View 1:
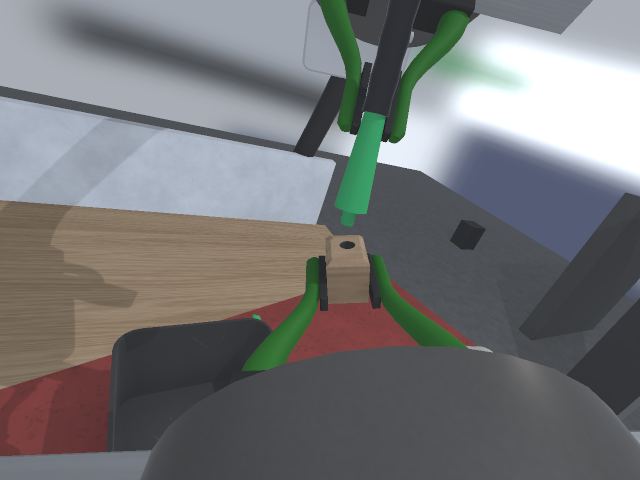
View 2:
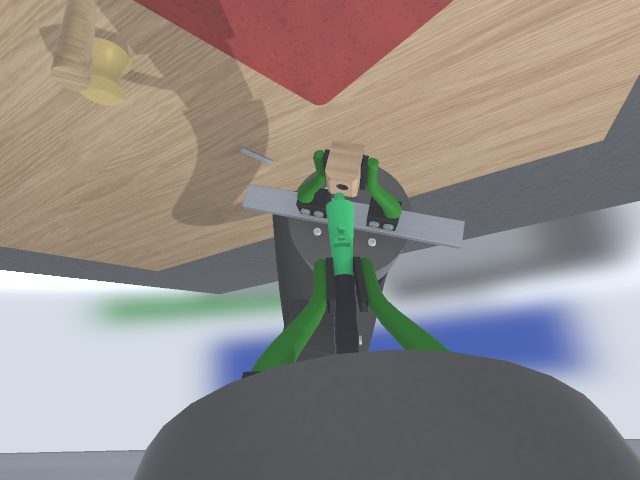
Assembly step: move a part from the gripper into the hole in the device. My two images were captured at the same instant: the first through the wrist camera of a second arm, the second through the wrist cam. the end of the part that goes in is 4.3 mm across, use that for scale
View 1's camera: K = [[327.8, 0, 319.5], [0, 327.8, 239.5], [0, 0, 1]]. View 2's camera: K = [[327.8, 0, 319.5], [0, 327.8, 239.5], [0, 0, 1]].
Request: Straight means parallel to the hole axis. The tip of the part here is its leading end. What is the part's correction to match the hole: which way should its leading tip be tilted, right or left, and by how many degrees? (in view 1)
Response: Right, 14 degrees

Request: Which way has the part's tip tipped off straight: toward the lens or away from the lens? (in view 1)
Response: Toward the lens, by 11°.

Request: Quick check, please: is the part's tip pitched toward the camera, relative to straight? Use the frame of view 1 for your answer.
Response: Yes

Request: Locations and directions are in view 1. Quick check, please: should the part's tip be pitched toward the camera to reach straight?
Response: No

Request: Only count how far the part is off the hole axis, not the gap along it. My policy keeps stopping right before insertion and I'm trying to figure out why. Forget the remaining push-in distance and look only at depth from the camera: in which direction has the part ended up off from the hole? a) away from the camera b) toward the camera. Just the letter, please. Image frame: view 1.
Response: a

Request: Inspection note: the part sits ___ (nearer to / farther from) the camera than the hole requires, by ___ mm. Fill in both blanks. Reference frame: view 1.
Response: Farther from, 4.2 mm

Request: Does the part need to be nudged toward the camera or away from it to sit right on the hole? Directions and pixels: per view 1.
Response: Toward it
